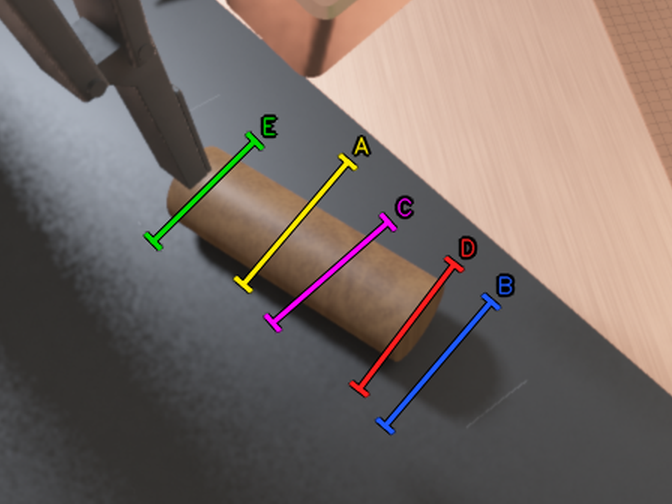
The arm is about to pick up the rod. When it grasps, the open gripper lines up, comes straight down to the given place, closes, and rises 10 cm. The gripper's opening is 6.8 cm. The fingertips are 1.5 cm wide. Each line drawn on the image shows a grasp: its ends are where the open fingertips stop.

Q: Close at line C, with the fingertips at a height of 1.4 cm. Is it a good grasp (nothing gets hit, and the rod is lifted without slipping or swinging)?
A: Yes
